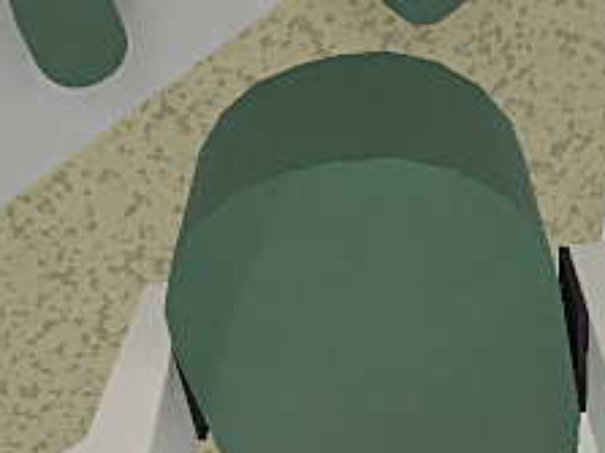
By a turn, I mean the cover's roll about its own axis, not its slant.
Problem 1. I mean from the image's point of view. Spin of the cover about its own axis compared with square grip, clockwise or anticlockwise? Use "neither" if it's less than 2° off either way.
anticlockwise
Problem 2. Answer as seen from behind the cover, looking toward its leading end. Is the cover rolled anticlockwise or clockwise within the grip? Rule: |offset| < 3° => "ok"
anticlockwise
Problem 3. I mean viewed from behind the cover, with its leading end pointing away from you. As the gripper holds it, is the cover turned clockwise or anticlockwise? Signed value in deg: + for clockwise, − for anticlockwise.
-7
